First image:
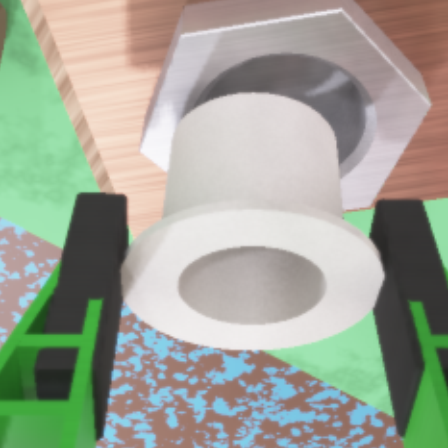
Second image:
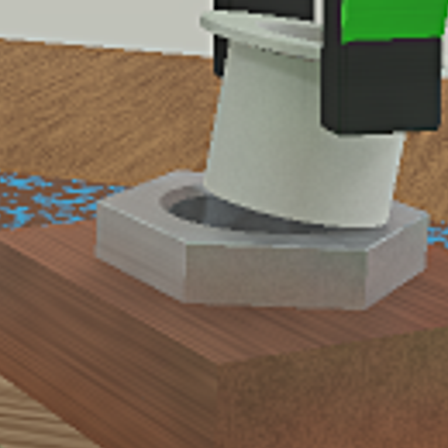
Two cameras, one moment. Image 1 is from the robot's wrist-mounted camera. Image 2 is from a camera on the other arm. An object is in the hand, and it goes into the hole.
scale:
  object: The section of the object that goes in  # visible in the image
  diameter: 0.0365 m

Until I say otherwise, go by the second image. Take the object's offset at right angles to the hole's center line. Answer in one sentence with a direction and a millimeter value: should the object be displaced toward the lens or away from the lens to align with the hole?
It should be displaced 4.4 mm away from the lens.
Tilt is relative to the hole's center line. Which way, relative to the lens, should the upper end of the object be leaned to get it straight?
Toward the lens
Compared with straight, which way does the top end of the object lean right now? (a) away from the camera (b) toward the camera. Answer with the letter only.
a
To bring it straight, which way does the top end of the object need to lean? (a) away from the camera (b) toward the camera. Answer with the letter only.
b
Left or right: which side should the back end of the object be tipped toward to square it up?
Left
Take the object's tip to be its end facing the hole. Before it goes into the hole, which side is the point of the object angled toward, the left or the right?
It's angled toward the left.
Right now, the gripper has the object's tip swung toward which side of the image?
Left
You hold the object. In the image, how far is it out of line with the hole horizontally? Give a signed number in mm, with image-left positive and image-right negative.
-6.2 mm
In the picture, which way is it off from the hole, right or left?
right
